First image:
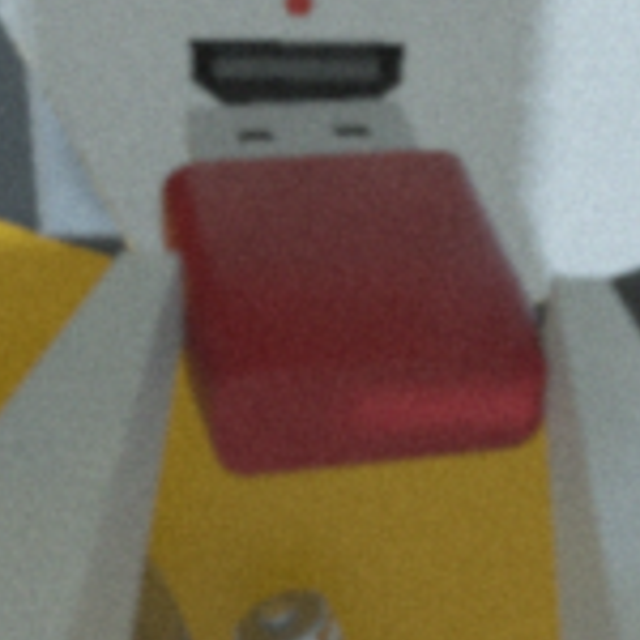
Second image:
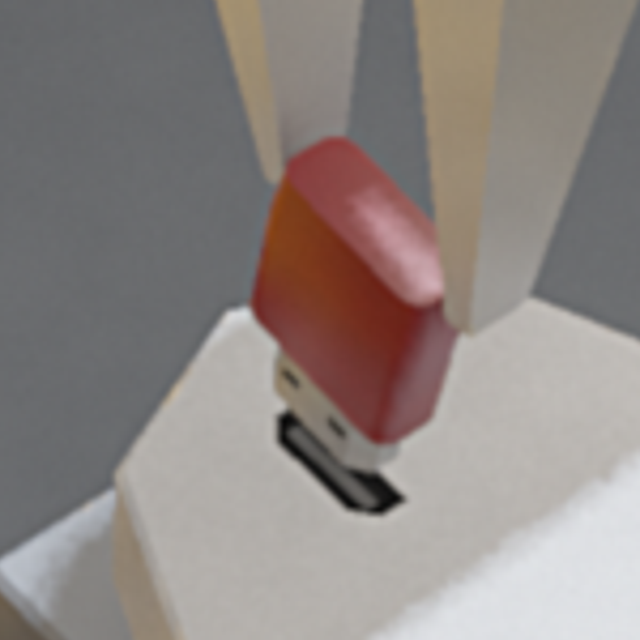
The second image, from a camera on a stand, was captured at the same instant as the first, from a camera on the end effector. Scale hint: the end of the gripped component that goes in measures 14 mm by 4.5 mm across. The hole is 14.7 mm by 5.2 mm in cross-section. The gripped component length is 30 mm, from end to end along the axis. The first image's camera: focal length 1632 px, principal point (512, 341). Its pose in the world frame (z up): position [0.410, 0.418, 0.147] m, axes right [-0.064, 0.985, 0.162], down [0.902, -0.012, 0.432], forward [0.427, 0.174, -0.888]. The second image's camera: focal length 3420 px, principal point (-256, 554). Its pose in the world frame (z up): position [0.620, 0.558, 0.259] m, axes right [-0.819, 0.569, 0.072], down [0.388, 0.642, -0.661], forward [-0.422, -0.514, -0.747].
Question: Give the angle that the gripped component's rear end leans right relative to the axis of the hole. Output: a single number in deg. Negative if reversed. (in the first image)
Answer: 7
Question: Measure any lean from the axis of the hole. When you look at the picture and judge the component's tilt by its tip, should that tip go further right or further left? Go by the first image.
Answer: The tip should go further right.
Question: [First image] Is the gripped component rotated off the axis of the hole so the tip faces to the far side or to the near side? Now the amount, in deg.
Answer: Near side, 1 degree
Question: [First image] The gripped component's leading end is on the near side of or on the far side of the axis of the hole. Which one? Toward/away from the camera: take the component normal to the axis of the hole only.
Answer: Far side
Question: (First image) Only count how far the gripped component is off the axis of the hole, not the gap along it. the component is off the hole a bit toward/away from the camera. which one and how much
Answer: away, 1 mm
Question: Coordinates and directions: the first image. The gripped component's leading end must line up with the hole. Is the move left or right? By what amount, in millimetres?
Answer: Right, 1 mm
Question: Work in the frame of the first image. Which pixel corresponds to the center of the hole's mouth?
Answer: (297, 74)
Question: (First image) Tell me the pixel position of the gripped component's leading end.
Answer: (292, 132)
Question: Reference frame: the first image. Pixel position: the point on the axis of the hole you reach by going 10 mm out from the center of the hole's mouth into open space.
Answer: (304, 144)
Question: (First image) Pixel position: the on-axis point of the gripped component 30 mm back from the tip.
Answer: (384, 411)
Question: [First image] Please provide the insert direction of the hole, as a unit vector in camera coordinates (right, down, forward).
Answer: [-0.15, -0.58, 0.80]
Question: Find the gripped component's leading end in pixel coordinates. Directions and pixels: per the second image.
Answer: (326, 416)
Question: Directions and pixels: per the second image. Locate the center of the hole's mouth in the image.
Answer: (333, 462)
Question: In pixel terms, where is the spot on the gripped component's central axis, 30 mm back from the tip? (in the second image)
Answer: (377, 220)
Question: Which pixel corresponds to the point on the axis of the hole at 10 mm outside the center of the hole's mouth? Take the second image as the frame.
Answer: (340, 394)
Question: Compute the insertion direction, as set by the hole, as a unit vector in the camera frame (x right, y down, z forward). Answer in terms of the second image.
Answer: [0.07, 0.58, 0.81]
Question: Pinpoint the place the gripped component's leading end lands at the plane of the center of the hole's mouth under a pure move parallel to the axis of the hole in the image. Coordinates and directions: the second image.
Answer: (321, 462)
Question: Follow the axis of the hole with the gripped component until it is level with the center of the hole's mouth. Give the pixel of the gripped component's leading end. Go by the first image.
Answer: (288, 85)
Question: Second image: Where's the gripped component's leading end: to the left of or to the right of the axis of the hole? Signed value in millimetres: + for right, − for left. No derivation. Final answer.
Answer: -1
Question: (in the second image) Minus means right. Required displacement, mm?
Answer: -1 mm
